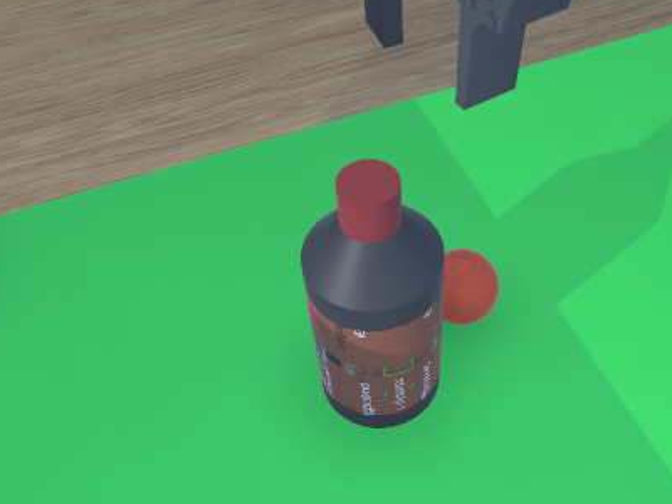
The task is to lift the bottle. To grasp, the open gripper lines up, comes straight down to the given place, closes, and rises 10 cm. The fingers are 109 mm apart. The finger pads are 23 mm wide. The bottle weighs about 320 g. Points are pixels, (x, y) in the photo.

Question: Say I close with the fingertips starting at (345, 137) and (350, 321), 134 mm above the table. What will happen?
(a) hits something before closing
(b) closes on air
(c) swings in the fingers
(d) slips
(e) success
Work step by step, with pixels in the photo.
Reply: Way in: clear.
The fingers overlap it by 23 mm from their tips.
Width at the pads: 27 mm
Once gripped, the pads press on it head-on.
Weight: about 320 g
Center of mass: (376, 310), 8 mm horizontally from the middle of where it's gripped
The pads can hold that.
Answer: e
